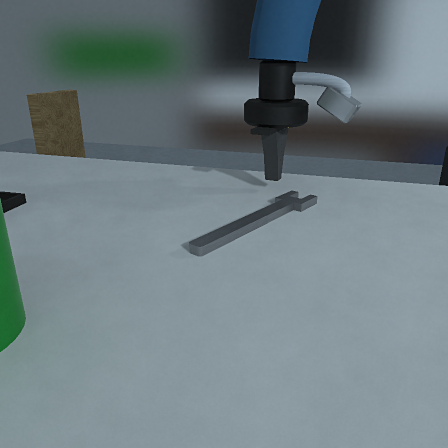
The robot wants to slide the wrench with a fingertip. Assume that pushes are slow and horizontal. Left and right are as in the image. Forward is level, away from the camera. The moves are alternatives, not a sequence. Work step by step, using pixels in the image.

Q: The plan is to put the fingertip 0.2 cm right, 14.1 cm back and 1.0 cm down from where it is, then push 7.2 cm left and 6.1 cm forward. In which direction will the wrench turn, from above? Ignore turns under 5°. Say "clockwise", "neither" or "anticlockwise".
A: Center of mass: (262, 216)
Path: (290, 228) to (218, 208)
Looking along the push, its line passes 0.9 cm left of the center of mass.
Pushing on the left turns it clockwise.
Answer: clockwise

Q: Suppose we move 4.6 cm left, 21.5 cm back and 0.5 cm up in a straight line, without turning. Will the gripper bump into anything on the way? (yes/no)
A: Path of the gripper's tip: (273, 179) to (245, 246)
Height above the table: 1.5 cm to 2.0 cm
Nothing is in the way.
Answer: no

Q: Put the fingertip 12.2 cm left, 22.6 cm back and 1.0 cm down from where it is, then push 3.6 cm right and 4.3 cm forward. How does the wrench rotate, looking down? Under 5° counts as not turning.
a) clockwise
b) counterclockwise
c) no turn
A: Center of mass: (262, 216)
Path: (152, 269) to (199, 246)
The line of the push goes through the center of mass.
That leaves almost no lever to turn it.
Answer: c

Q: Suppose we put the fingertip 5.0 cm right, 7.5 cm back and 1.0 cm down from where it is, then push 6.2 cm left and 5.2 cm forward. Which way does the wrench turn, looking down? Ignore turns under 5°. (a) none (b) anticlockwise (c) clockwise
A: Center of mass: (262, 216)
Path: (323, 206) to (264, 192)
Looking along the push, its line passes 7.2 cm right of the center of mass.
Pushing on the right turns it counterclockwise.
Answer: b
